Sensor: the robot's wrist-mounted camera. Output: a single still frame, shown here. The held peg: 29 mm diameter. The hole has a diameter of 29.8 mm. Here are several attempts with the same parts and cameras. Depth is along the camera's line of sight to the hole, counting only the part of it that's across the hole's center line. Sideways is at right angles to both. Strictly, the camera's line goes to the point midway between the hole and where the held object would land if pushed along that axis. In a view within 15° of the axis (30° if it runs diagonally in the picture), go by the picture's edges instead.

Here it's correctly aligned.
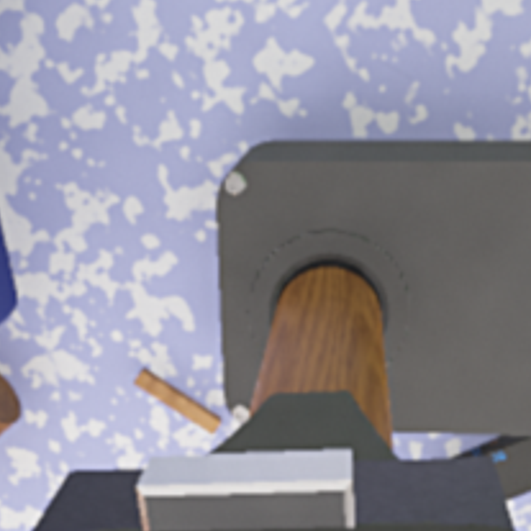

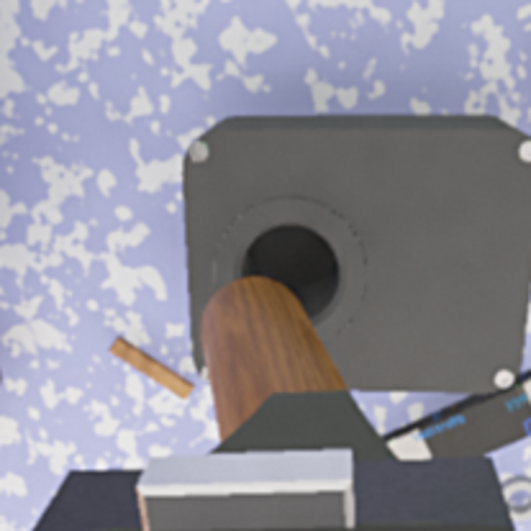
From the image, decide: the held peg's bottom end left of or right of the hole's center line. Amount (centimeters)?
0.64 cm left
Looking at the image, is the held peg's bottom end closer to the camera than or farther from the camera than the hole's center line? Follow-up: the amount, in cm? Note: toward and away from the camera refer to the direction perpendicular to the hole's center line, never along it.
1.00 cm farther
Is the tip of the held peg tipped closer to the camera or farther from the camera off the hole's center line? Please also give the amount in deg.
4° farther

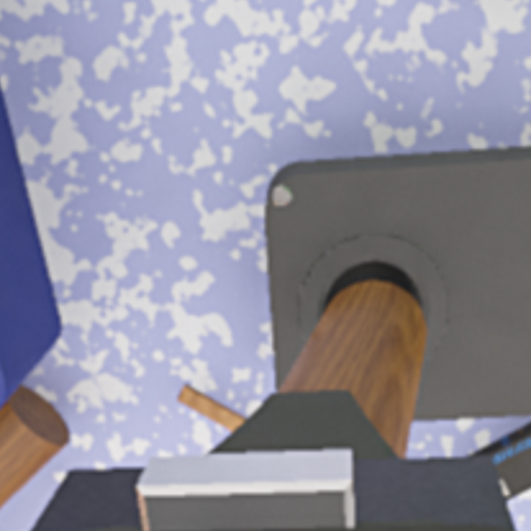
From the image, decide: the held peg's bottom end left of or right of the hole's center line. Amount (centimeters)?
0.23 cm left
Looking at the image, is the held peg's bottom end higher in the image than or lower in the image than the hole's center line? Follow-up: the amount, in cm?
0.01 cm higher
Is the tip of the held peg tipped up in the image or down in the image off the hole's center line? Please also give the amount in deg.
1° up

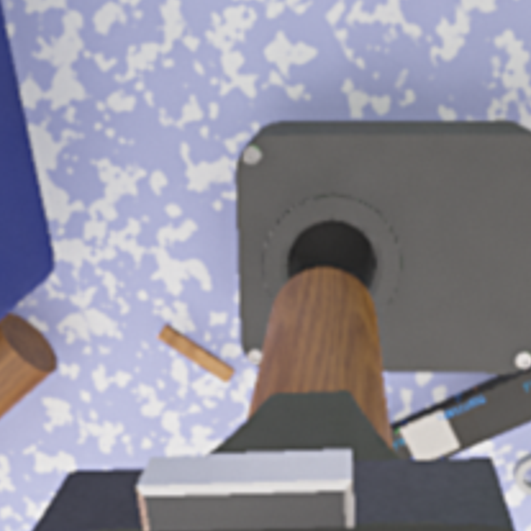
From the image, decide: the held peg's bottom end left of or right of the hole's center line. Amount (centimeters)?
0.17 cm left
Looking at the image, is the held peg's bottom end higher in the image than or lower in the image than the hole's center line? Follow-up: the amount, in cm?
0.15 cm lower
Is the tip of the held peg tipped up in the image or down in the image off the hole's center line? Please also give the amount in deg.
0°

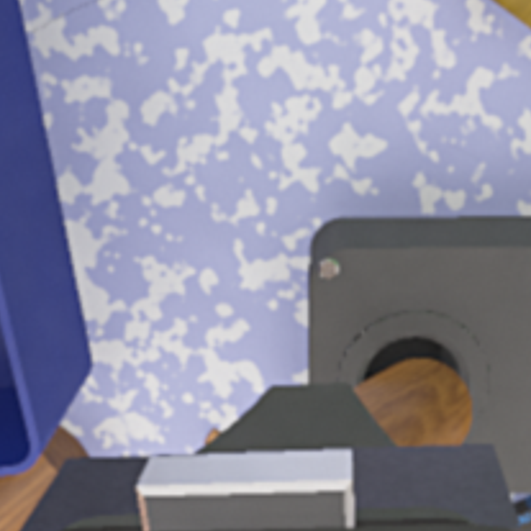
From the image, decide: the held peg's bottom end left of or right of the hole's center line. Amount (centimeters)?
0.00 cm
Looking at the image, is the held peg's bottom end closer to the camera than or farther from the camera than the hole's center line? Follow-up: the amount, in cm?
0.01 cm closer
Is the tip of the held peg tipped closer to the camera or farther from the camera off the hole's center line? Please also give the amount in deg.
18° farther

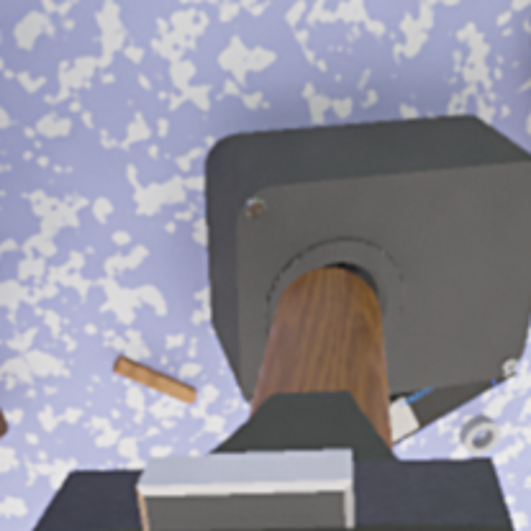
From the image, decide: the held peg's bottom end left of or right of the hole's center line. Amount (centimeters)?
0.38 cm left
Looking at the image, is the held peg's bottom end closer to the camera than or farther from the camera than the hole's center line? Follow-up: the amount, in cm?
1.94 cm closer
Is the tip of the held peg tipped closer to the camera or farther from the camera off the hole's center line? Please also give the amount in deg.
21° farther

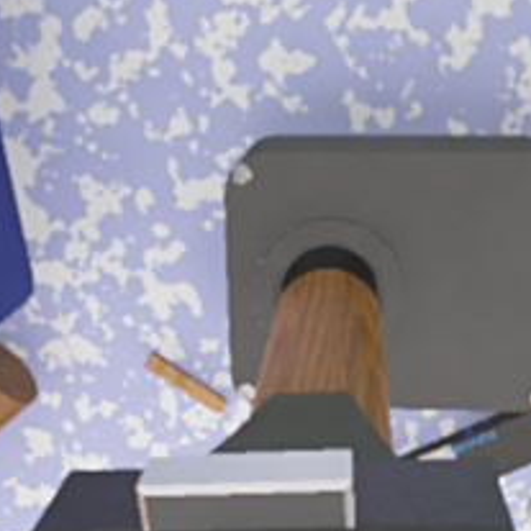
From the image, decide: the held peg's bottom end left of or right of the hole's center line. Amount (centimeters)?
0.02 cm right
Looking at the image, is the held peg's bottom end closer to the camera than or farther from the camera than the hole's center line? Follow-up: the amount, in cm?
0.00 cm
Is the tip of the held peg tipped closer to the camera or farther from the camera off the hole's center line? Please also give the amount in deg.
0°

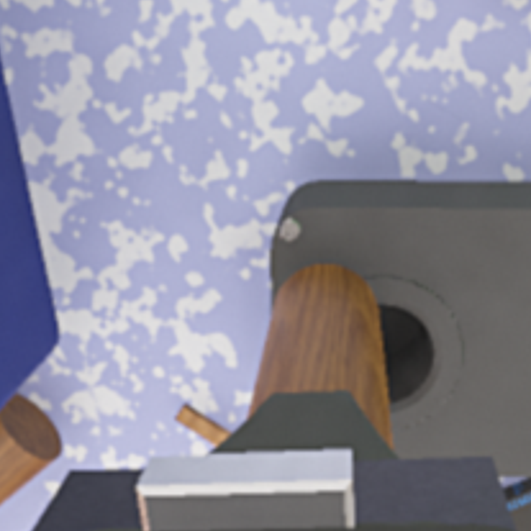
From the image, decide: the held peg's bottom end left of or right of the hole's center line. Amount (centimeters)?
1.54 cm left
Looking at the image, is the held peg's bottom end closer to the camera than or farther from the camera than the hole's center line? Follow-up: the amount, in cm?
1.26 cm closer
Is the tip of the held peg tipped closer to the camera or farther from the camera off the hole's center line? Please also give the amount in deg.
1° closer
